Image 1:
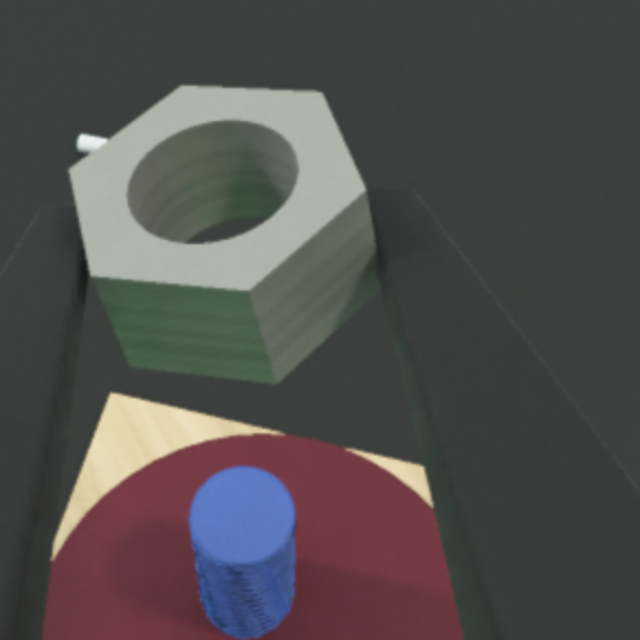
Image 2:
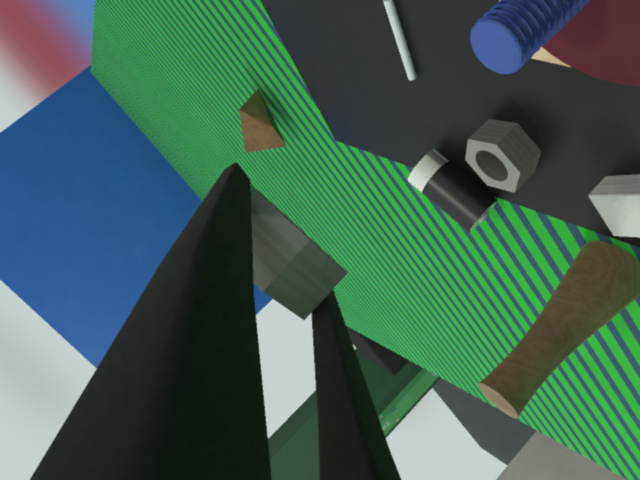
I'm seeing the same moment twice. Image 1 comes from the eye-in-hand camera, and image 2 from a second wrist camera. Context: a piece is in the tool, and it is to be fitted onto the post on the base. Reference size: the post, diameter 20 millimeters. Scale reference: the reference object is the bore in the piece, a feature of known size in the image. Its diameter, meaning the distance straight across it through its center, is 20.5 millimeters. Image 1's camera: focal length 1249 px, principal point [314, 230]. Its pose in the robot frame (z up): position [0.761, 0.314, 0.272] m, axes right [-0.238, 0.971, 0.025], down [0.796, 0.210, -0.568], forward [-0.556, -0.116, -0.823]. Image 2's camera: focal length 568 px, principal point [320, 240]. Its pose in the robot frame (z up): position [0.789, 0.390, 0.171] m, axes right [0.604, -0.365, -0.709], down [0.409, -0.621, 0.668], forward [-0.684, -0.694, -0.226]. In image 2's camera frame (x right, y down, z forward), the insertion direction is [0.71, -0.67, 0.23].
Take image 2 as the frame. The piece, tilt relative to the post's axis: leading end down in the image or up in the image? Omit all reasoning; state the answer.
Up
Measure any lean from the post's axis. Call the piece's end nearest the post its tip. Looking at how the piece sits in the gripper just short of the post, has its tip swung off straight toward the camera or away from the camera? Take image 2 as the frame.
Its tip has swung 13° toward the camera.
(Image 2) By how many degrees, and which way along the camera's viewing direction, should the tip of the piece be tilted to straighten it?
13° away from the camera
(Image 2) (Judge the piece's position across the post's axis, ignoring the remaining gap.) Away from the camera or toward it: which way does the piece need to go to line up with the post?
away
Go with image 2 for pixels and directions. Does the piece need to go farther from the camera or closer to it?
Farther from the camera, by 2.4 mm.
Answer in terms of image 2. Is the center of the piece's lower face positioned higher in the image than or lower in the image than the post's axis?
Higher
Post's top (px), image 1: [242, 514]
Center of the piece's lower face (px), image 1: [241, 274]
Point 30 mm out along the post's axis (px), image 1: [238, 443]
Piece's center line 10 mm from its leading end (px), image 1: [224, 220]
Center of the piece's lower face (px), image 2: [298, 226]
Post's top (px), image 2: [494, 48]
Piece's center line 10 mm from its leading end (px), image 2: [273, 254]
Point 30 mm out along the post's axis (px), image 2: [429, 108]
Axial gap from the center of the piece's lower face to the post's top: 83.8 mm
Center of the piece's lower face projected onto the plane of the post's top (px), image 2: [496, 43]
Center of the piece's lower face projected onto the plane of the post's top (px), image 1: [252, 523]
